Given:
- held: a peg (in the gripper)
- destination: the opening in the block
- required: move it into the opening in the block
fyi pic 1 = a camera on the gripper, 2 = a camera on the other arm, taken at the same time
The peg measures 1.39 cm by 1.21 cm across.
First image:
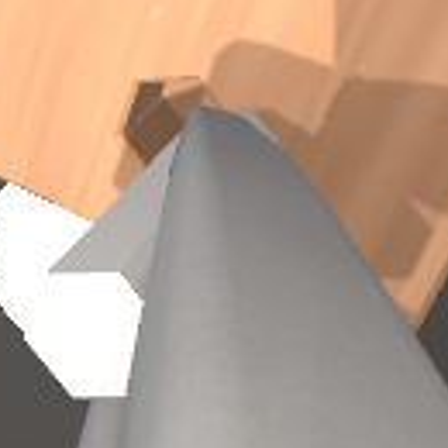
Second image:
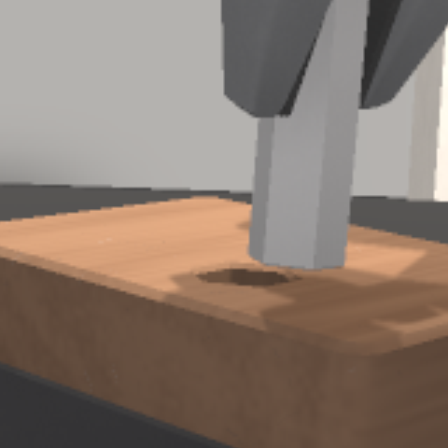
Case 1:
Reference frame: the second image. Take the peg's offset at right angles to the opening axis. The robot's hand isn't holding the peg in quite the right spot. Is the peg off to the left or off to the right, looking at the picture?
It's off to the right.
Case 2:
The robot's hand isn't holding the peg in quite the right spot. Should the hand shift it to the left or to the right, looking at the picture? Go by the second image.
It should shift it to the left.
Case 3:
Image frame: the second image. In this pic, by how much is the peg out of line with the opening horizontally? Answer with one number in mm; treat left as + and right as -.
-7 mm
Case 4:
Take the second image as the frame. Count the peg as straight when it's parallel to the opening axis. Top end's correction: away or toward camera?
toward
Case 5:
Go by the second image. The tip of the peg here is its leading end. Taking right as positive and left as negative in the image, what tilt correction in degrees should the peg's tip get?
2°
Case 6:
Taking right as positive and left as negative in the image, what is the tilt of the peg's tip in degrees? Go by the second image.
-2°
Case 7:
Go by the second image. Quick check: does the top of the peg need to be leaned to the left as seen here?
Yes.
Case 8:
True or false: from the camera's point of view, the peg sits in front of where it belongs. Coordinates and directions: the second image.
True
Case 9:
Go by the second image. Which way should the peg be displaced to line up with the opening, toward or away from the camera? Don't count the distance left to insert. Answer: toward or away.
away
